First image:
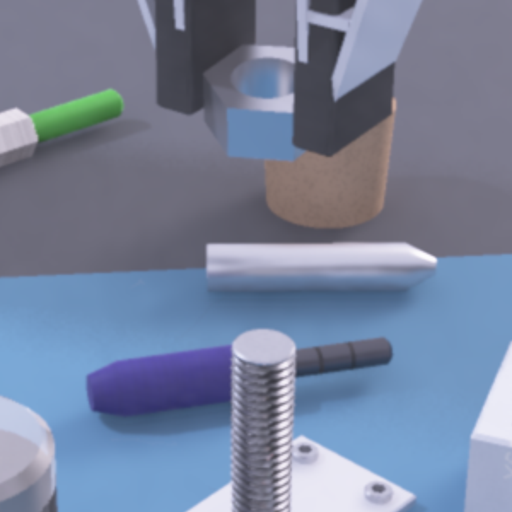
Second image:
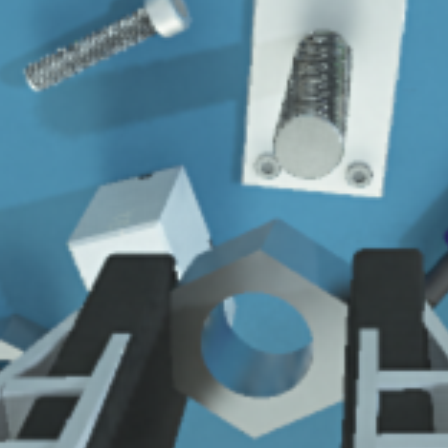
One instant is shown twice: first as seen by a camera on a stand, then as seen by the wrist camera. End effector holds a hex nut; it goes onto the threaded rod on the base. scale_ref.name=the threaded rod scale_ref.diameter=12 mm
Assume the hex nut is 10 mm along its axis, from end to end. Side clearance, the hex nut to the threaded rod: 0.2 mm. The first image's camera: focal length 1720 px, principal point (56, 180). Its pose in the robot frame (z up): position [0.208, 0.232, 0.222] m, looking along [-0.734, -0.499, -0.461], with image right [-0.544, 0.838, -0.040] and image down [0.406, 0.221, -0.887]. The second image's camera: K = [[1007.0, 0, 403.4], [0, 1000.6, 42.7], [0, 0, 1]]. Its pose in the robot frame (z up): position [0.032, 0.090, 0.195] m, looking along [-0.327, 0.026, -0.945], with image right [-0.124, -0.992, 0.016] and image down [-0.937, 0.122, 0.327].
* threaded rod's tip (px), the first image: (263, 345)
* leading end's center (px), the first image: (267, 126)
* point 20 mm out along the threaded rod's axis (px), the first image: (265, 251)
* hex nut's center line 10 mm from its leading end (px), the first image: (267, 78)
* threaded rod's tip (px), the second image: (308, 148)
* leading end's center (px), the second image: (275, 305)
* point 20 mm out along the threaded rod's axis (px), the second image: (297, 208)
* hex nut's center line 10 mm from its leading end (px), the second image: (257, 344)
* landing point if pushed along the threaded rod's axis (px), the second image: (304, 144)
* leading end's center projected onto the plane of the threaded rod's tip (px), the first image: (263, 347)

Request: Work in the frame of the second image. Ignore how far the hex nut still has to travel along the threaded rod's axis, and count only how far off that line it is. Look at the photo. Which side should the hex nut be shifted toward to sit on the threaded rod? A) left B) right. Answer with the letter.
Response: B

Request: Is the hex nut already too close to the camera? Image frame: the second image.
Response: Yes

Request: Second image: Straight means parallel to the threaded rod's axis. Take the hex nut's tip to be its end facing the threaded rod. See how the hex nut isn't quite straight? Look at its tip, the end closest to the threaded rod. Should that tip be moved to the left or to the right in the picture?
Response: Left

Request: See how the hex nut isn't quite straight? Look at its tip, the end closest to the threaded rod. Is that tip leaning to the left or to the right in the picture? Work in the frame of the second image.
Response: Right

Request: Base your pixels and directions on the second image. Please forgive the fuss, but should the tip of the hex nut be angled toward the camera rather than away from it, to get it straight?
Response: Yes

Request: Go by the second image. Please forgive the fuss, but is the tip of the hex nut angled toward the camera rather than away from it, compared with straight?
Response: No
